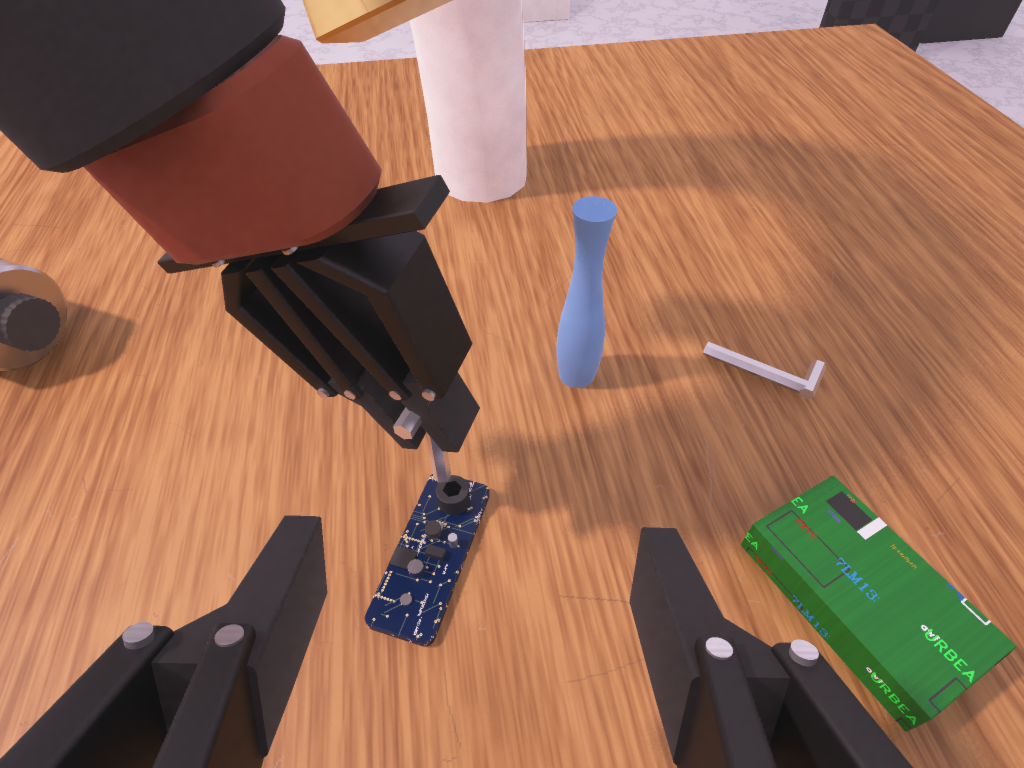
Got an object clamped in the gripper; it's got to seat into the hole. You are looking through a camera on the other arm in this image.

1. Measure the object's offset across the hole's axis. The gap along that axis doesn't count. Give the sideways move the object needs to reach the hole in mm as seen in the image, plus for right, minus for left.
+3.5 mm
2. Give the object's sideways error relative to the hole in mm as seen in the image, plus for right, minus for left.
-3.5 mm
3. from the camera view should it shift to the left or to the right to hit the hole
to the right
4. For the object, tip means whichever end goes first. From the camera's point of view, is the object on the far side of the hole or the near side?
The far side
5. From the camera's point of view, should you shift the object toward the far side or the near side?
The near side
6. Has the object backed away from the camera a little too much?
Yes
